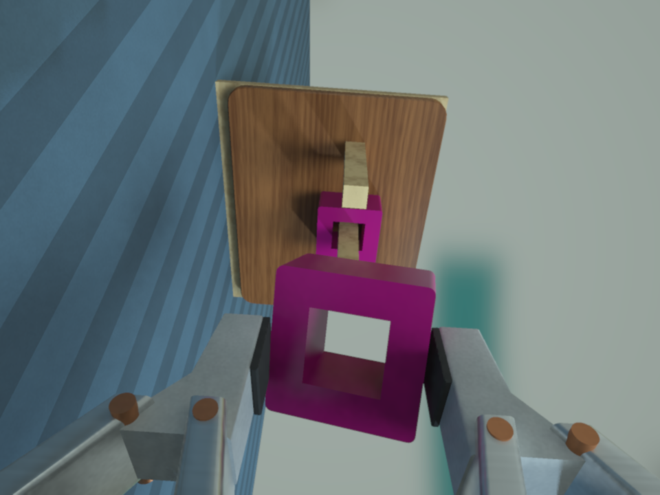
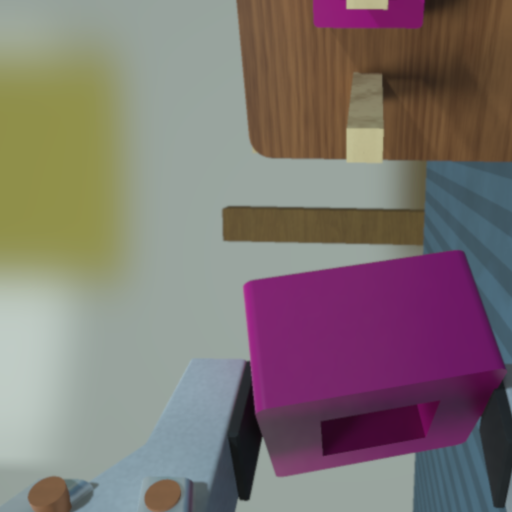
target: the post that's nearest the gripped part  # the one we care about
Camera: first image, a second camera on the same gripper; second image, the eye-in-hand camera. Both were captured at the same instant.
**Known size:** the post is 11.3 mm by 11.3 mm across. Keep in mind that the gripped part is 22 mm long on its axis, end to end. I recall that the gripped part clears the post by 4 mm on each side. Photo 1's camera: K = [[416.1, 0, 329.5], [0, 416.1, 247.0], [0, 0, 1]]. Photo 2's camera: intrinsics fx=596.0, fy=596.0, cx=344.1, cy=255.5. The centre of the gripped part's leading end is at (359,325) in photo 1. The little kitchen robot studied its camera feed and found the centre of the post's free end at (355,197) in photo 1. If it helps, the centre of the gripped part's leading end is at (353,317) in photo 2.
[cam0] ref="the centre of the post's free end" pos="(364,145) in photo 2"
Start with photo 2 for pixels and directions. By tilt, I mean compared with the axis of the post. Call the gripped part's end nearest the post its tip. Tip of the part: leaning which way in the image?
Left
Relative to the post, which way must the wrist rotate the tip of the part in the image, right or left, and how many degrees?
Right, 13 degrees
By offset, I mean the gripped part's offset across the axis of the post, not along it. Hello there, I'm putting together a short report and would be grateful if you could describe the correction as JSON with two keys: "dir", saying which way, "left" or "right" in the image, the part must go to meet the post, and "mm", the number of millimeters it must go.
{"dir": "right", "mm": 0.8}
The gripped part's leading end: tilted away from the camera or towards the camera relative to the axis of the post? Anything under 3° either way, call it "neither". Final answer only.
Towards
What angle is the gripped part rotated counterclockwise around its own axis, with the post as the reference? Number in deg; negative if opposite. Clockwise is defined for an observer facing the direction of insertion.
+1
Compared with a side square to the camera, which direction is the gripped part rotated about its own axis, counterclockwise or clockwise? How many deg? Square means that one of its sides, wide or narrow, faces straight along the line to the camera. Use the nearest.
7° clockwise
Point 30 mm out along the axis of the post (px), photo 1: (355,229)
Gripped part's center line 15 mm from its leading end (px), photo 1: (350,343)
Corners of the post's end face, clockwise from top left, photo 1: (343,185), (368,186), (366,208), (342,207)
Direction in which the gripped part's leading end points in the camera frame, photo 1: [0.23, -0.12, 0.96]
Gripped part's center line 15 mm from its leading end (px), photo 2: (369,391)
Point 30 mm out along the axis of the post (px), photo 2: (363,187)
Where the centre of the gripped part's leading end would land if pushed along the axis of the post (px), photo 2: (362,146)
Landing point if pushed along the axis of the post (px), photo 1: (356,196)
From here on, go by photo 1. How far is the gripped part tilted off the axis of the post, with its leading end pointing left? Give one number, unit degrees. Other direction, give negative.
-10
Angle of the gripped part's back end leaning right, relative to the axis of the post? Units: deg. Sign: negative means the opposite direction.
-10
